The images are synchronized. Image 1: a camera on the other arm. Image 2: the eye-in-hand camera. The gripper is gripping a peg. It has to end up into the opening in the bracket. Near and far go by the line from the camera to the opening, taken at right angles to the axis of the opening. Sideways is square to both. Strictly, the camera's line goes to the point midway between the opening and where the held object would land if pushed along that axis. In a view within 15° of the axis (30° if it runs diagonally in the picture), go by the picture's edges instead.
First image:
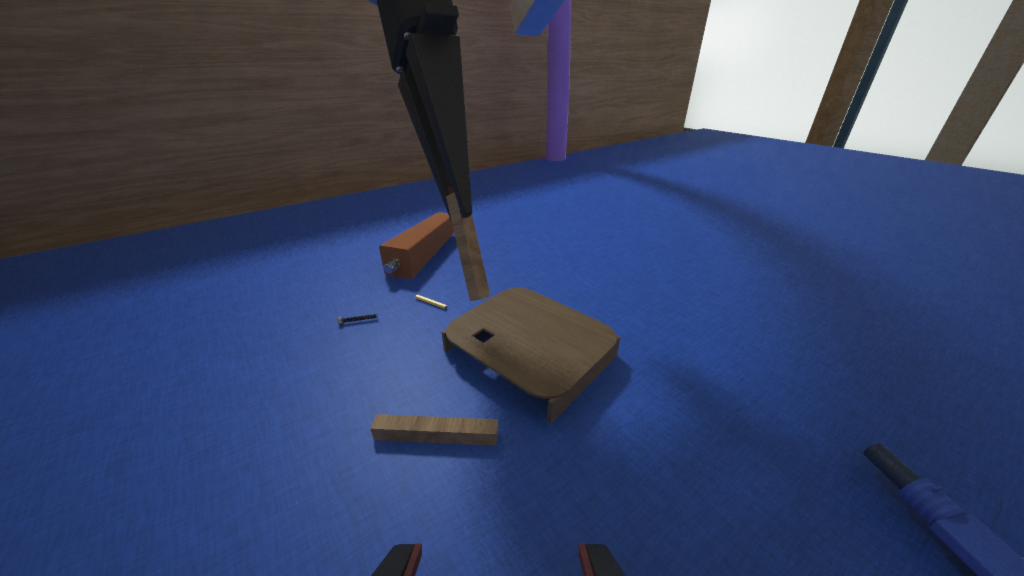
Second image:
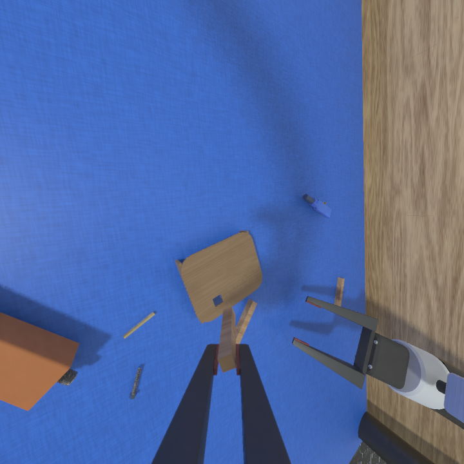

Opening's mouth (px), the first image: (483, 335)
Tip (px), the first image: (480, 299)
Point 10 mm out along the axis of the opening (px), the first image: (482, 323)
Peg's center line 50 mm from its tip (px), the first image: (463, 224)
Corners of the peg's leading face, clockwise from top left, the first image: (469, 301), (480, 298), (490, 296), (479, 299)
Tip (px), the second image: (229, 312)
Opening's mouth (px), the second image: (218, 300)
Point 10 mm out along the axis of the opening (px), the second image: (222, 304)
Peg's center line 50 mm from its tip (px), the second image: (227, 343)
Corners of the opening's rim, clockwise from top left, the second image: (212, 299), (220, 294), (223, 302), (215, 307)
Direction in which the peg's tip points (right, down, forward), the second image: [0.00, 0.00, 1.00]
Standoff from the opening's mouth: 29.4 mm
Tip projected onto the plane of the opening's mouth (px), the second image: (217, 301)
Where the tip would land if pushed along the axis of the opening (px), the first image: (482, 334)
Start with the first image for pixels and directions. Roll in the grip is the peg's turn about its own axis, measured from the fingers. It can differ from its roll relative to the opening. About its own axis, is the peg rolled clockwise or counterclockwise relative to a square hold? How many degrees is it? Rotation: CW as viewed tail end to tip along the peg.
Counterclockwise, 21.7 deg
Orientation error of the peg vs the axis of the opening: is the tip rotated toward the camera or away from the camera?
Toward
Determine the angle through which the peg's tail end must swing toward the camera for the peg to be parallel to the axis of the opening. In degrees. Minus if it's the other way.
+30.6
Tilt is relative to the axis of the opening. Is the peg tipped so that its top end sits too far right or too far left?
left
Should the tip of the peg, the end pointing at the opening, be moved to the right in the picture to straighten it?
No
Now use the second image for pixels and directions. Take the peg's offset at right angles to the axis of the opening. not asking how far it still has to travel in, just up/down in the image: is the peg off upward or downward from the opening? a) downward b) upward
a
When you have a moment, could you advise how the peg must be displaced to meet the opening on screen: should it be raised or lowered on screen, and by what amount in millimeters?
Raised, 1.2 mm
